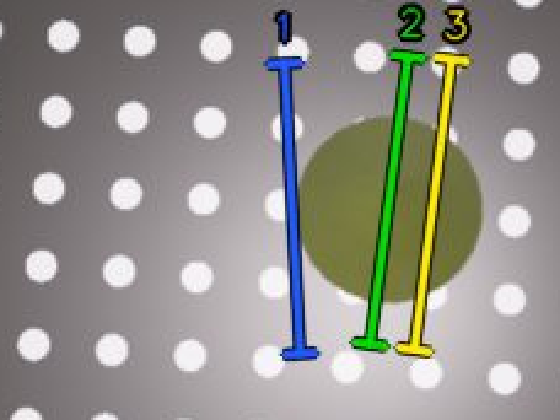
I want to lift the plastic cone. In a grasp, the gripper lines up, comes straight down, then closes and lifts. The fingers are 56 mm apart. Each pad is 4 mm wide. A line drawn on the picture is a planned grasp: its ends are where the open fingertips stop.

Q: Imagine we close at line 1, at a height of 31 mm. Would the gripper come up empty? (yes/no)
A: yes
